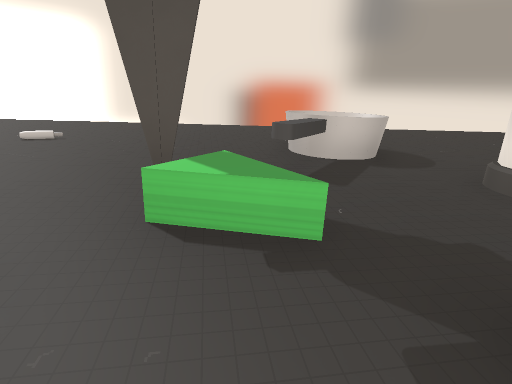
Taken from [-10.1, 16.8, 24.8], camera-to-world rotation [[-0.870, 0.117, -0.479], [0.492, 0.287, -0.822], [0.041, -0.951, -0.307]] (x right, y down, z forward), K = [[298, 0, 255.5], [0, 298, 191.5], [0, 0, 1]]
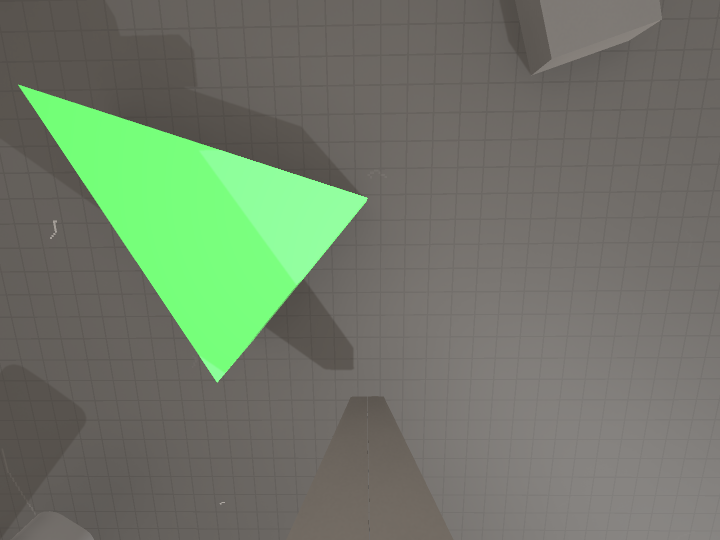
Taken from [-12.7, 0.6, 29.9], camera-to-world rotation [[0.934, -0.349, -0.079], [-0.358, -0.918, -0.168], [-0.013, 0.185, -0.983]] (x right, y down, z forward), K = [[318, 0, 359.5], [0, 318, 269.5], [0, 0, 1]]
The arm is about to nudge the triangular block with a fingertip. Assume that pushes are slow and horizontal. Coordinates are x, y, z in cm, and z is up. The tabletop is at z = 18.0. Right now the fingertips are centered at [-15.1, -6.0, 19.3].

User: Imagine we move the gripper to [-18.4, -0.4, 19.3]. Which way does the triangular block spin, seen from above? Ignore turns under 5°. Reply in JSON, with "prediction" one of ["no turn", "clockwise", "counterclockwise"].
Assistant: {"prediction": "clockwise"}

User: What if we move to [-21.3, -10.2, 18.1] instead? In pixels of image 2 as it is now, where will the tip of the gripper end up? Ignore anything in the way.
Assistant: [269, 512]
